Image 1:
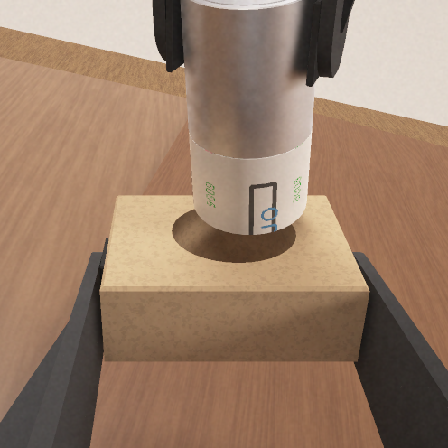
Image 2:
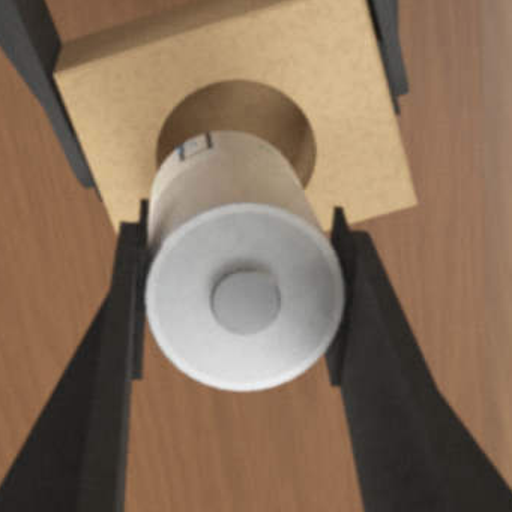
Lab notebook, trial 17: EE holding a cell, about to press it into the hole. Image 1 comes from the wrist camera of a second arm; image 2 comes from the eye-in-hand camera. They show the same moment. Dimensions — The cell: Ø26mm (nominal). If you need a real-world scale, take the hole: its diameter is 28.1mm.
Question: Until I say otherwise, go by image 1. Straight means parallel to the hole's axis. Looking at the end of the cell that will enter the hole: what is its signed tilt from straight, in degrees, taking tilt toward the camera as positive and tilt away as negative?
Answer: -11°
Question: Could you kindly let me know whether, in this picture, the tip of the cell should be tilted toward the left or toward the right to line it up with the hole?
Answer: The tip should be tilted toward the left.
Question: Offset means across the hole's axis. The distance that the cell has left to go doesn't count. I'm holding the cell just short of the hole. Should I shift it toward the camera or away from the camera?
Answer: I should shift it toward the camera.
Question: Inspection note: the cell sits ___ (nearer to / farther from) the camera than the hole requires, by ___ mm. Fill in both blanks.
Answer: Farther from, 7 mm
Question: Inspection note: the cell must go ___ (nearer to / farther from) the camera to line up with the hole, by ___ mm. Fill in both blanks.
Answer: Nearer to, 7 mm
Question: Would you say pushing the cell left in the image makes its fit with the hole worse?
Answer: No
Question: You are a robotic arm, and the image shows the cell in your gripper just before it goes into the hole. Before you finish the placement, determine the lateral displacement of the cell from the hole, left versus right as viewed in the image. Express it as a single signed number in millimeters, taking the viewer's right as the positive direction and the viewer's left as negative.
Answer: +3 mm
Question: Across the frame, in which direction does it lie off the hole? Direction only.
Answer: right
